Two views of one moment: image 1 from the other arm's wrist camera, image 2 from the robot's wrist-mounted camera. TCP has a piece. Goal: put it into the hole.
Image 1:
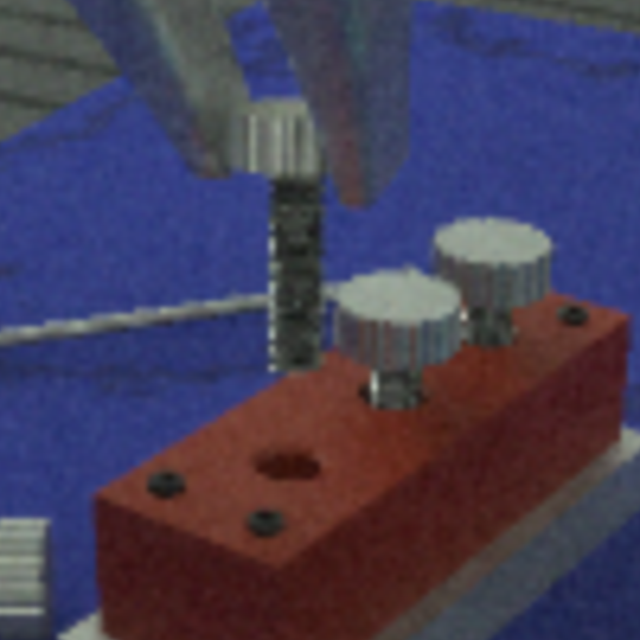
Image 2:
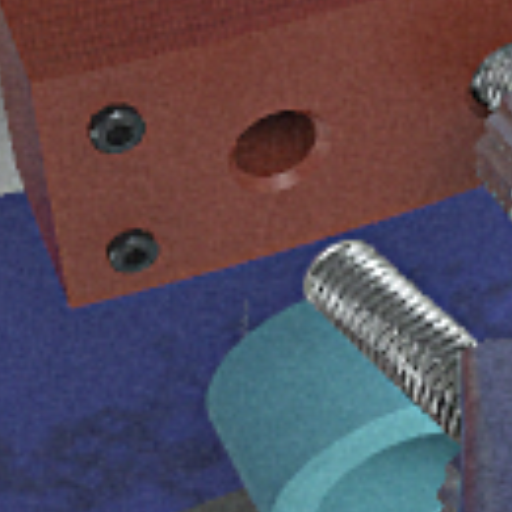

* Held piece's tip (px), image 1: (296, 366)
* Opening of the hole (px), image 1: (290, 462)
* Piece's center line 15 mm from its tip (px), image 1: (296, 225)
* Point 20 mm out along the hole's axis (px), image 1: (291, 292)
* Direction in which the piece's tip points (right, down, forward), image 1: [-0.02, 0.94, 0.33]
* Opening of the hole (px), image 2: (280, 151)
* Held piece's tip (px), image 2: (337, 271)
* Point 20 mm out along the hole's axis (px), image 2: (397, 334)
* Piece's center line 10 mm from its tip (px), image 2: (421, 350)
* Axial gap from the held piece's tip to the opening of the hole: 12.1 mm
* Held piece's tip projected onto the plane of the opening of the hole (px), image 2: (271, 164)
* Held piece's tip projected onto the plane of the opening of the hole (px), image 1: (295, 468)

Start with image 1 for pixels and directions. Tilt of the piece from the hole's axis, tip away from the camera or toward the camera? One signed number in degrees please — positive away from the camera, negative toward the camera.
-11

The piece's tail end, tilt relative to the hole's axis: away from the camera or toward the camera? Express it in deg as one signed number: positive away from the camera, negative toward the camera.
11

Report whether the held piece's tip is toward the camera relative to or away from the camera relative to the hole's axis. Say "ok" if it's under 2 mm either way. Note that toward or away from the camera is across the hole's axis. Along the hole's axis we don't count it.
ok

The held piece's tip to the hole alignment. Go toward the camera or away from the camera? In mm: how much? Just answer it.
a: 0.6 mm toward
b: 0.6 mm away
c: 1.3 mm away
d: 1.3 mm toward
c

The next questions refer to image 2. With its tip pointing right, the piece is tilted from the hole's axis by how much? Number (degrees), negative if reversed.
-11

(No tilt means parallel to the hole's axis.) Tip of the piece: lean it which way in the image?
Right

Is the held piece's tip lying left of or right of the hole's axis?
Left

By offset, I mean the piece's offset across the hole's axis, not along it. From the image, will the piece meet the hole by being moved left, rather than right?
No
